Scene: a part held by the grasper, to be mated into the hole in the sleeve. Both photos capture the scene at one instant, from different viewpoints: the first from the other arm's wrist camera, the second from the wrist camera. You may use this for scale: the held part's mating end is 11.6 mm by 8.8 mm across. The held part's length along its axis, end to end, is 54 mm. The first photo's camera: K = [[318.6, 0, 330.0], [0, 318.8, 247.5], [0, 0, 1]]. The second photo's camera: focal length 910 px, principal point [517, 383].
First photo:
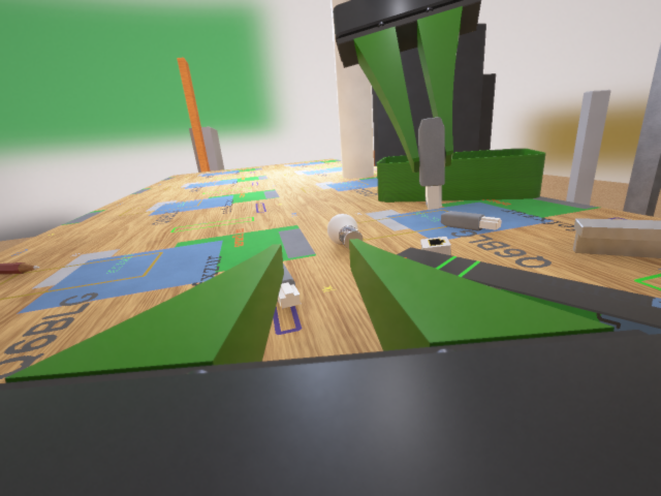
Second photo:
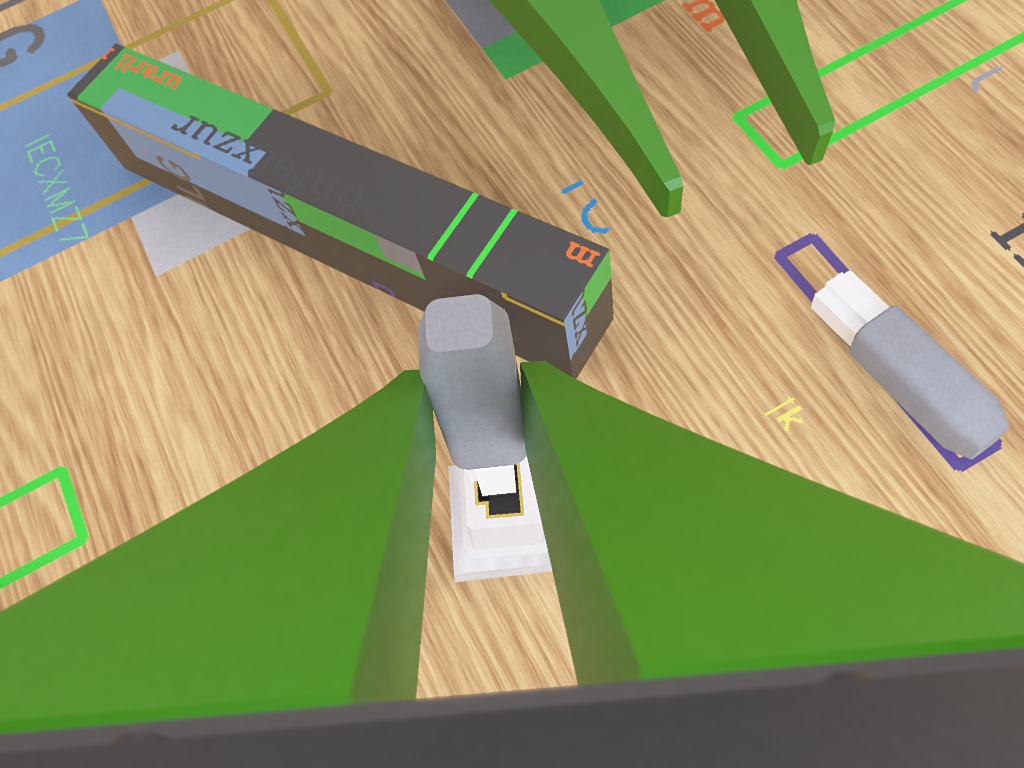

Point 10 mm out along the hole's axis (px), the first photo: [433, 227]
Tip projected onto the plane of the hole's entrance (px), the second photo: [501, 505]
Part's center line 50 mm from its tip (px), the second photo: [462, 335]
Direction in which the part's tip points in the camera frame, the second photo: [0.09, 0.48, 0.87]
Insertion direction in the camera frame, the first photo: [0.19, 0.93, 0.31]
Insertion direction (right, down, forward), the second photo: [0.02, 0.45, 0.89]
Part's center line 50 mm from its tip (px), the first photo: [431, 124]
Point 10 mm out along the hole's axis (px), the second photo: [501, 472]
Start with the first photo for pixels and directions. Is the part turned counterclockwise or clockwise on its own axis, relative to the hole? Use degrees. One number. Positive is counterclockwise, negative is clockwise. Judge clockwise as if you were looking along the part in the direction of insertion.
0
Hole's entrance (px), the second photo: [503, 488]
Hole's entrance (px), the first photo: [435, 242]
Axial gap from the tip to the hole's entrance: 22.9 mm
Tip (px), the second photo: [497, 467]
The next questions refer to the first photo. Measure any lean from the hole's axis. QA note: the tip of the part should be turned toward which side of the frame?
Right
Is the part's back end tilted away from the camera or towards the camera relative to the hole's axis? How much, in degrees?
Towards, 2°
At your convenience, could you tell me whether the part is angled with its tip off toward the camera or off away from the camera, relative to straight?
Away
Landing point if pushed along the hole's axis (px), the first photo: [435, 240]
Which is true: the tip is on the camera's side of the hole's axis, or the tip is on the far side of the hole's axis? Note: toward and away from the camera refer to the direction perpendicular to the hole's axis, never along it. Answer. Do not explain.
Far side
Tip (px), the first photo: [432, 206]
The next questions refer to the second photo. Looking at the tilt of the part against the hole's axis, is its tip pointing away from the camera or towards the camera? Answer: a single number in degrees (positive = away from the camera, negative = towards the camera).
-3
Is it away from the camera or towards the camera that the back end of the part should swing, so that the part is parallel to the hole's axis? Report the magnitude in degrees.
Towards, 3°
